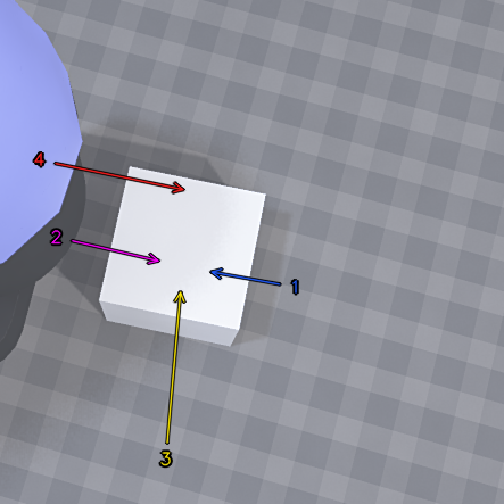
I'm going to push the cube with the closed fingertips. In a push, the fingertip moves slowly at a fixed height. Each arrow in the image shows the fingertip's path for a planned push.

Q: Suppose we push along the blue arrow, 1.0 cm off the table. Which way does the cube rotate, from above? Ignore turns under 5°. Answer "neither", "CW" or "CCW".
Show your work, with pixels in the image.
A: The push goes from (279, 284) to (211, 272).
In the image, it goes mostly left.
The center of mass is at (182, 260). Projected to the push's height, it's at (181, 268).
The push's line passes through the center of mass.
Pushing left, through the center of mass, slides it with almost no turn.
Answer: neither
